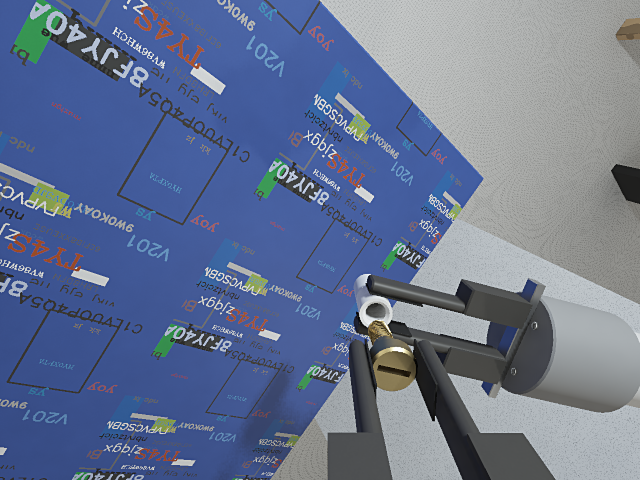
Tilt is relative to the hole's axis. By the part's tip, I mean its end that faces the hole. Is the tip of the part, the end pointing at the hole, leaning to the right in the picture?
No
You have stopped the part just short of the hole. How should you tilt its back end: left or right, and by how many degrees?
Left, 2°
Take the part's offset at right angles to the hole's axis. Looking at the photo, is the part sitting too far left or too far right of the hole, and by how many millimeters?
Too far left, 2 mm
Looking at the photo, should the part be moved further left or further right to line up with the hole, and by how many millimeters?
Further right, 2 mm
